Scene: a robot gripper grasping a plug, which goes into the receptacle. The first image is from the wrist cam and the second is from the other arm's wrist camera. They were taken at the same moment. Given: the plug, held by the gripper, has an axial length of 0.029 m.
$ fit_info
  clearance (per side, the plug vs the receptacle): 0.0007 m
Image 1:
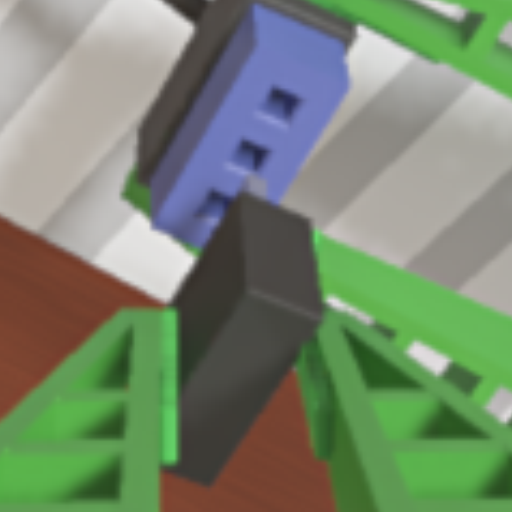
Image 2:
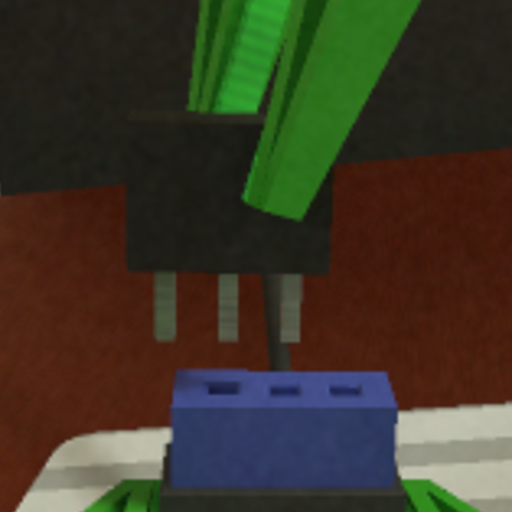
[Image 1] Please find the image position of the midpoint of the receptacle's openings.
(248, 158)

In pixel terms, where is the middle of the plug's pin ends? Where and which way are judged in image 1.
(220, 235)

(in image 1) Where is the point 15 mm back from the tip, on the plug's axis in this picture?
(223, 312)

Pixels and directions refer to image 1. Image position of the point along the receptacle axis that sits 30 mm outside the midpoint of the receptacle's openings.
(261, 309)

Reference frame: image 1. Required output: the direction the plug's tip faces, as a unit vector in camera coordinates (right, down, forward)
[-0.06, -0.46, 0.89]

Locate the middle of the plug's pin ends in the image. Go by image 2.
(228, 338)

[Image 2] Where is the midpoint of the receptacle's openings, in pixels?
(283, 388)

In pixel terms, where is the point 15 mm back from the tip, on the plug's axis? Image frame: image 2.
(229, 225)

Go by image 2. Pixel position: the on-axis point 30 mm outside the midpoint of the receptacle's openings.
(289, 163)

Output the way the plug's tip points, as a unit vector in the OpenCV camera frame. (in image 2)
[-0.03, 0.96, 0.28]

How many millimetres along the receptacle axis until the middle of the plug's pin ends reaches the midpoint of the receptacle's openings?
6.8 mm

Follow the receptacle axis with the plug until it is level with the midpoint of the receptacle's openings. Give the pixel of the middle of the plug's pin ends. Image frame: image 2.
(227, 387)

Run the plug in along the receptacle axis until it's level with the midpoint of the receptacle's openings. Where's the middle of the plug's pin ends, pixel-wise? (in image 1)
(218, 203)

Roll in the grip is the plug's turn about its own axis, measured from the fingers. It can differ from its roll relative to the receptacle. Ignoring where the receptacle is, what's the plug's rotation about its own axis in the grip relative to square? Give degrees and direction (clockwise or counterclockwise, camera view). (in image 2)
26° clockwise

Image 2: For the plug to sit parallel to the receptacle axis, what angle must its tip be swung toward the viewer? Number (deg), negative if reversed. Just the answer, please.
0

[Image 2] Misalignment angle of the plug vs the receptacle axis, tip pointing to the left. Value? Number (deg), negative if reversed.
0

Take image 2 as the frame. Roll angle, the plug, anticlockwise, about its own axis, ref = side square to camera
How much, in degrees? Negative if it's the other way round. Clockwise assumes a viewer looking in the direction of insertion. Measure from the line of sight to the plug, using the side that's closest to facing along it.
-1

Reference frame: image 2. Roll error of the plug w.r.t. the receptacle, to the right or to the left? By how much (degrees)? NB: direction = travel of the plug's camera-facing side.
1° left
